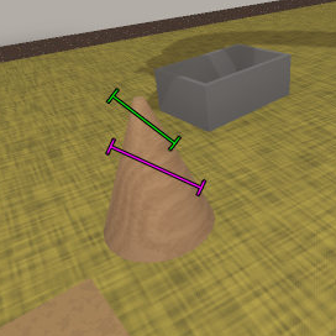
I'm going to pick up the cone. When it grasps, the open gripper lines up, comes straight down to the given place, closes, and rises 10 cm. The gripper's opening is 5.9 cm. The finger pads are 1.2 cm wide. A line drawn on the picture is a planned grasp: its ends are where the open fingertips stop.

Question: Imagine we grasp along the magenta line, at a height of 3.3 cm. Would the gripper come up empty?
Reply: No
